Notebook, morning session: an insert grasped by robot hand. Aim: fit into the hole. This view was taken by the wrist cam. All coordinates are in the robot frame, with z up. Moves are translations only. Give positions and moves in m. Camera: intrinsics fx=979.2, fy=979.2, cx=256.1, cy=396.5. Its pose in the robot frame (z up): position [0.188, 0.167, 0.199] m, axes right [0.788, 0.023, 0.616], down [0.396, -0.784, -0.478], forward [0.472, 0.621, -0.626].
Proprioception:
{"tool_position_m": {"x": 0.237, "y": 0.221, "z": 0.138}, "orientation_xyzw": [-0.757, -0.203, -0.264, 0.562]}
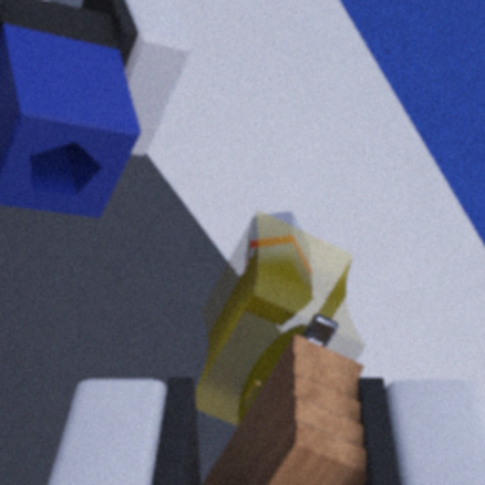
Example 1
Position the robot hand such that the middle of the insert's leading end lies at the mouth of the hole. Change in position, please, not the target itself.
{"x": -0.028, "y": -0.002, "z": -0.008}

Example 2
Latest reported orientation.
[-0.757, -0.203, -0.264, 0.562]

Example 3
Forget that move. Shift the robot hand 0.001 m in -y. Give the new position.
{"x": 0.237, "y": 0.220, "z": 0.138}
